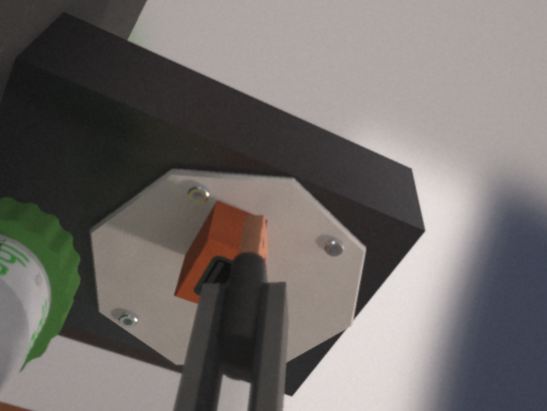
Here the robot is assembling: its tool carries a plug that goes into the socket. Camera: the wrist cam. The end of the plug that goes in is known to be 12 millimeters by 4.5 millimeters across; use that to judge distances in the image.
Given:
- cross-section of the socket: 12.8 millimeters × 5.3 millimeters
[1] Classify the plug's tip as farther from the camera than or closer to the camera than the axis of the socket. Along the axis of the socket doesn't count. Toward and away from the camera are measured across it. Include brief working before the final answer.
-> Tip at [257, 233], socket at [217, 278]
Gap along the axis ≈ 1.7 mm
Pushed straight in, it lands at [257, 228]
Its miss has a component of 55.6 px closer to the camera
Scale that way ≈ 3.03 px/mm
Offset = 55.6 / 3.03 = 18.3 mm
Answer: closer
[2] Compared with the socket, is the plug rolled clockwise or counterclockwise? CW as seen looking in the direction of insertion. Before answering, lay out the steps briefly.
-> Across its tip, its midline runs from [247, 233] to [266, 233]
Matched to the socket, that would run from [248, 229] to [265, 236]
So it's rolled about 29° counterclockwise
Answer: counterclockwise
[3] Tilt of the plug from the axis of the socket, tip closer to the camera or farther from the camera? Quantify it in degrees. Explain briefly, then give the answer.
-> If it were straight, the plug would be seen about 43° from end-on
It's seen about 46° from end-on
Its back end leans 46 - 43 = 3° farther from the camera, so its tip points closer to the camera
Answer: 3° closer
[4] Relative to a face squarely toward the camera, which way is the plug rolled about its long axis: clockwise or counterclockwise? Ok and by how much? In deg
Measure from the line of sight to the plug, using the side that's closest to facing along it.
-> 11° counterclockwise
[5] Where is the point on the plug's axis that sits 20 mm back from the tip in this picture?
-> [246, 304]
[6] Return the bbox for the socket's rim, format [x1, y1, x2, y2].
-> [197, 258, 237, 298]
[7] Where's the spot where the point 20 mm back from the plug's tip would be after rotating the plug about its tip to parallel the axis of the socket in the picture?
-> [247, 302]
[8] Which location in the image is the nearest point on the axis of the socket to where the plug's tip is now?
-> [215, 284]
